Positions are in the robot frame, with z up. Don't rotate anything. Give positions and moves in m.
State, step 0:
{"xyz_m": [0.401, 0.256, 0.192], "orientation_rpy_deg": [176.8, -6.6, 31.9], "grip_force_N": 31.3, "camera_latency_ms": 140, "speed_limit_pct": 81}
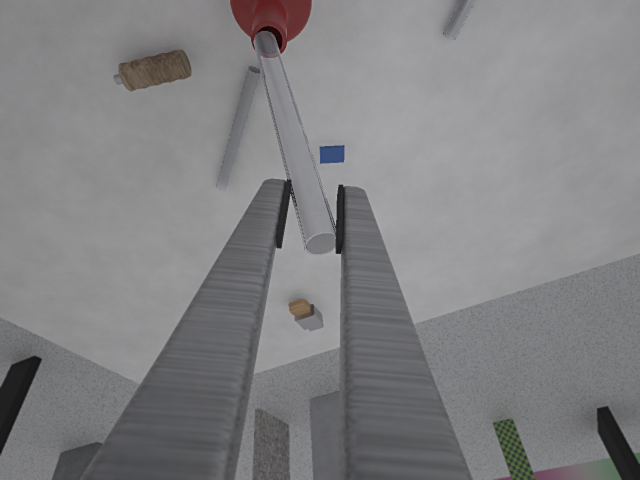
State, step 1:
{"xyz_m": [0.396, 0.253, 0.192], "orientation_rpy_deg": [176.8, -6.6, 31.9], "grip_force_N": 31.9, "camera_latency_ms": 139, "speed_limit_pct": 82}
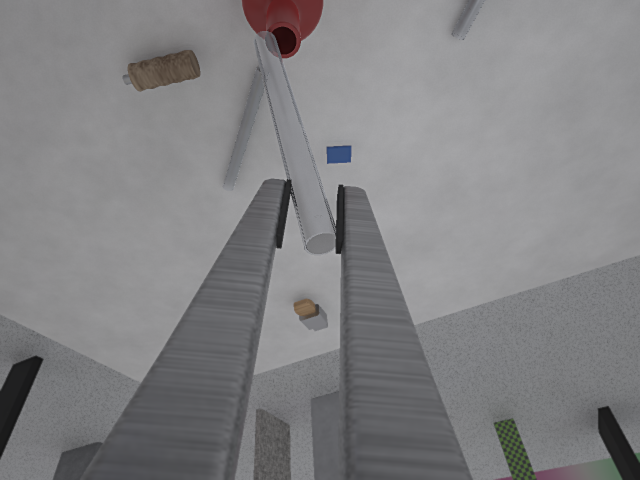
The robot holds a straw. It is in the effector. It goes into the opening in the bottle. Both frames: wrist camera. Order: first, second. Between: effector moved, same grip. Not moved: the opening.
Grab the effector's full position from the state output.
[0.396, 0.253, 0.192]

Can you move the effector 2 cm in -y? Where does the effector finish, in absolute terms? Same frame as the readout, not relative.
[0.396, 0.233, 0.192]
